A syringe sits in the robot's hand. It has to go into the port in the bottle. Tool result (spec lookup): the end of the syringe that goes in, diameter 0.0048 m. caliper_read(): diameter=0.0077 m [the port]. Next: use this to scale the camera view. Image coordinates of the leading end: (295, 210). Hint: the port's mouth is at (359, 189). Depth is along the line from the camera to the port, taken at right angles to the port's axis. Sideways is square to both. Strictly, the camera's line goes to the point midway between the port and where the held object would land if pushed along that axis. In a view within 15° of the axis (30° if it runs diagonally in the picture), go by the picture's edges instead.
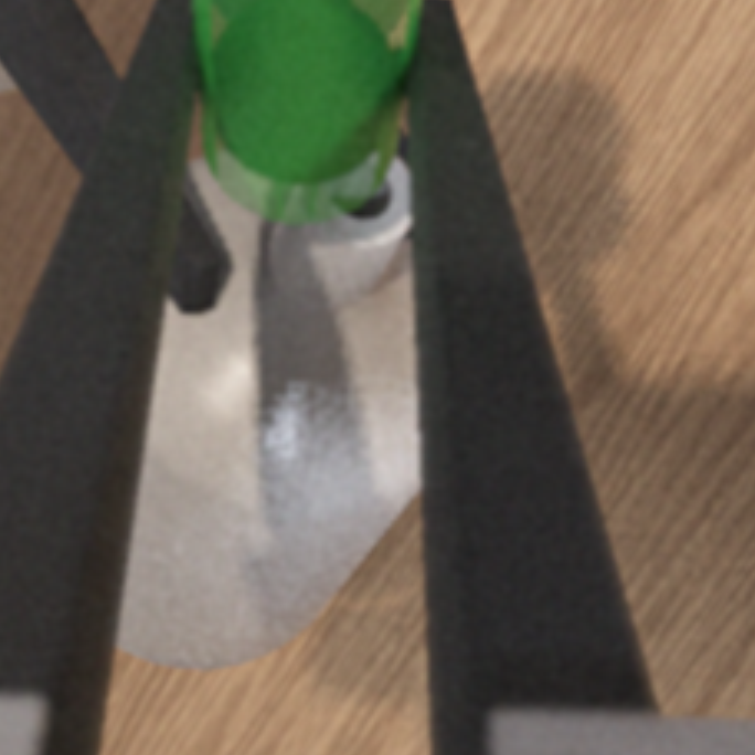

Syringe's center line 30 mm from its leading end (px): (303, 75)
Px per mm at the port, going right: 8.9
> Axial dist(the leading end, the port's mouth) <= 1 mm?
Yes
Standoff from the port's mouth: 0.5 mm
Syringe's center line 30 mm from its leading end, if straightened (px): (367, 59)
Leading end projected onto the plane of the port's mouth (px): (294, 213)
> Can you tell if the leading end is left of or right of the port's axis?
Left
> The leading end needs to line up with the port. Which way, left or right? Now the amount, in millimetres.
Right, 5.3 mm
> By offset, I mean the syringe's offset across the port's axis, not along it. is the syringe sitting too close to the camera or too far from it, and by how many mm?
too close to the camera, 6.5 mm
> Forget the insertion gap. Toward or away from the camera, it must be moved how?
Away from the camera
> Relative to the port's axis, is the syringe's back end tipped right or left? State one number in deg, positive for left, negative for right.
9
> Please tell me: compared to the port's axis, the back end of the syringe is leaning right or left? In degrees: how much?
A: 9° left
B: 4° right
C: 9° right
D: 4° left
A
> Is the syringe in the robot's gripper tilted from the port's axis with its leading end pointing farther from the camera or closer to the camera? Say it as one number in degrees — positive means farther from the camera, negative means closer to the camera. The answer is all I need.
9
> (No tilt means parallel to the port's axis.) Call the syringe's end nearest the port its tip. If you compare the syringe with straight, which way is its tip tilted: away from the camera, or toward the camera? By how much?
Away from the camera, 9 degrees
